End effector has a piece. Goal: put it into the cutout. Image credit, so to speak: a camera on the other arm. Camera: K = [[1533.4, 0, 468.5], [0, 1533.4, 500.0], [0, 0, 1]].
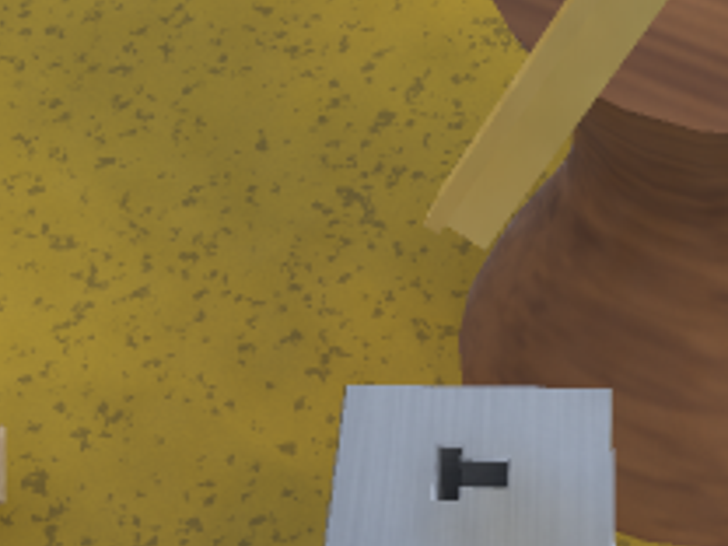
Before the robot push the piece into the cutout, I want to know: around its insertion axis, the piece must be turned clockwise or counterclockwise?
Counterclockwise

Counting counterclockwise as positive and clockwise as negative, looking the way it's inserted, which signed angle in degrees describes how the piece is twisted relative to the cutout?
-13°

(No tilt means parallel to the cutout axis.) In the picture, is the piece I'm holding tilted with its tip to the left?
Yes

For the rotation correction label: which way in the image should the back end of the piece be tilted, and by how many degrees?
Left, 30°

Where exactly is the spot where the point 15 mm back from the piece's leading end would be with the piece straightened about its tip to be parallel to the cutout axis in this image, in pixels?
[454, 105]

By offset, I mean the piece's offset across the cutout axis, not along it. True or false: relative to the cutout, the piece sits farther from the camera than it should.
True

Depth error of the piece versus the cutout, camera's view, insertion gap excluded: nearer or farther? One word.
farther

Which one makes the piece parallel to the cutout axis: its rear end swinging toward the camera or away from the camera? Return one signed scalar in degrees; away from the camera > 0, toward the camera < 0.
2

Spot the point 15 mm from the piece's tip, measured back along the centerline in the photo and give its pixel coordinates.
[531, 121]

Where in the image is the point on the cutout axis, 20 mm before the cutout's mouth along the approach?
[466, 339]

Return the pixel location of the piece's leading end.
[459, 225]

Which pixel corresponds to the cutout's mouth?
[472, 472]

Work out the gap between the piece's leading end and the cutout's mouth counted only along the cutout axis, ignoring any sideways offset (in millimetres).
20 mm

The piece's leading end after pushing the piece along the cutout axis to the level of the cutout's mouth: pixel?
[464, 363]

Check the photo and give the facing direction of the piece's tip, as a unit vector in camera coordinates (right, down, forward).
[-0.47, 0.55, 0.69]
